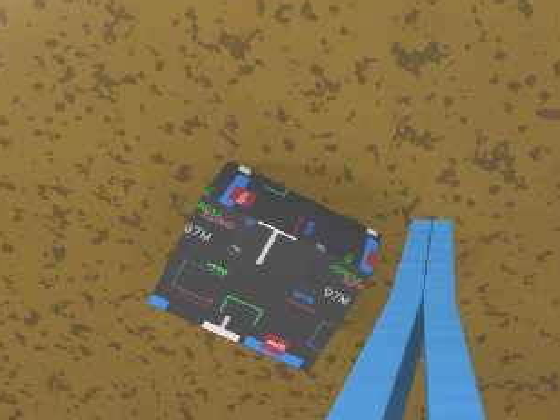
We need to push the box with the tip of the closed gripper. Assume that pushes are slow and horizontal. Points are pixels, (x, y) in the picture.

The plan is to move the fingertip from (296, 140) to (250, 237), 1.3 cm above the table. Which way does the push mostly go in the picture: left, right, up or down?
down

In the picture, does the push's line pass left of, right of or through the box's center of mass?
Left of it

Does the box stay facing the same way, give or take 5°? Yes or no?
No
